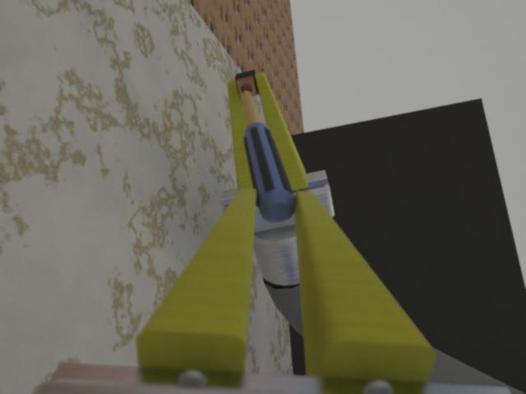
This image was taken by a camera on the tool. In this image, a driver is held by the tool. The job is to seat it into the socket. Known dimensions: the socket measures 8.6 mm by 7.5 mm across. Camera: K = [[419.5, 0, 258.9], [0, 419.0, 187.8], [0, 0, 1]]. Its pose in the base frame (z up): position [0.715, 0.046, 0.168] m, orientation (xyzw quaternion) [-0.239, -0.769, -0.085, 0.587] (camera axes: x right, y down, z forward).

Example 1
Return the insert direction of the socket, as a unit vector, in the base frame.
[-0.98, 0.00, -0.18]

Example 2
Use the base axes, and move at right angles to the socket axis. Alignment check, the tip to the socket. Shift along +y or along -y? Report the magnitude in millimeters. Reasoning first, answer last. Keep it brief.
Move right ≈ -0.4 mm, along [-0.17, 0.27, 0.95]
Move toward the bottom of the picture ≈ -1.9 mm, along [0.05, 0.96, -0.26]
y: -0.4 × 0.27 + -1.9 × 0.96 = -1.9 mm
Answer: -y, 1.9 mm

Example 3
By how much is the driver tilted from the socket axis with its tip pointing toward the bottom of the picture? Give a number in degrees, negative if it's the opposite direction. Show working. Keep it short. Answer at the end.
Tip at (246, 95)
50 mm back along its center line: (253, 121)
If it were straight, that would be at (241, 116)
The difference has a component of 5.9 px toward the bottom of the picture
At about 1.7 px/mm, that's 5.9 / 1.7 = 3.5 mm
Its back end leans asin(3.5 / 50) = 4° that way, so its tip points toward the top of the picture
Answer: -4

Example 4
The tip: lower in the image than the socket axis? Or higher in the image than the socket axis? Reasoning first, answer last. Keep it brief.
Tip at (246, 95), socket at (246, 88)
Gap along the axis ≈ 12.2 mm
Pushed straight in, it lands at (247, 91)
Its miss has a component of 2.8 px toward the bottom of the picture
Scale that way ≈ 1.43 px/mm
Offset = 2.8 / 1.43 = 2.0 mm
Answer: Lower

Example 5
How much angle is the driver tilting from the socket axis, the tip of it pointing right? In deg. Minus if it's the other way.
-8

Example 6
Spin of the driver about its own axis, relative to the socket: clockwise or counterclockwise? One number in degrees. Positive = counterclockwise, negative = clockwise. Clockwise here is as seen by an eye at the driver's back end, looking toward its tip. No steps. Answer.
2

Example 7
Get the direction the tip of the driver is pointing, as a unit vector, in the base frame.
[-0.95, -0.10, -0.29]
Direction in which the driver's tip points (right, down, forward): [-0.11, -0.49, 0.86]
